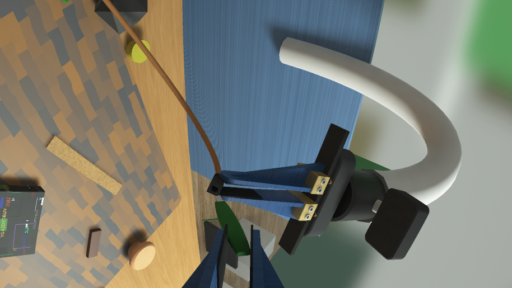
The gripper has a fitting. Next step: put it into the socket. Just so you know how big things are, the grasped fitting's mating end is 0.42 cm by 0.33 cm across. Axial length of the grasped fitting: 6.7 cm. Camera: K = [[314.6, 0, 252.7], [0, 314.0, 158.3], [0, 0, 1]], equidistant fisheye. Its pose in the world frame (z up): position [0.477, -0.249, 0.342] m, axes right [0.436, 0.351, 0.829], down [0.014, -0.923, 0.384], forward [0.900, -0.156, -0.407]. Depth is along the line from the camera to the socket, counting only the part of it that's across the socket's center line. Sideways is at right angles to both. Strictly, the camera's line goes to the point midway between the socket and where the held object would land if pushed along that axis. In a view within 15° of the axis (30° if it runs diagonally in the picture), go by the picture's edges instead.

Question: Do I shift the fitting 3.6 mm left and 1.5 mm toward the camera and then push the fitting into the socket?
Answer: Not yet. Tilt the fitting's tail end 17° left, pivoting on its tip. Roll it 26° clockwise, as seen from its tail end. Then make that move, and slide it straight in.
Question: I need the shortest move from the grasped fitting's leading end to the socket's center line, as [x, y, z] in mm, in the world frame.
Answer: [-1.7, 1.5, -3.1]
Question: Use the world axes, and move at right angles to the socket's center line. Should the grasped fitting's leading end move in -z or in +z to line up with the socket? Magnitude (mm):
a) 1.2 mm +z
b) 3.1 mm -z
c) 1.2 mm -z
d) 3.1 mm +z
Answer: b
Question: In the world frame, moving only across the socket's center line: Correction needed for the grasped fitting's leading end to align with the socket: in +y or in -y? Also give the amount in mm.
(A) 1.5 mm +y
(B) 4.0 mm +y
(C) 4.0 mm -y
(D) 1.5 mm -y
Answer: A
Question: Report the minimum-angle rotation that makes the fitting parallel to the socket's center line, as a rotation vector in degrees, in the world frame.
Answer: [0, -17, 0]
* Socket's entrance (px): [214, 188]
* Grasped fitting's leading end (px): [217, 197]
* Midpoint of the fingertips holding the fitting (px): [239, 238]
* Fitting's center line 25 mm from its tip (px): [225, 214]
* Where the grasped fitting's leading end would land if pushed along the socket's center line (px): [219, 192]
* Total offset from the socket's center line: 3.9 mm
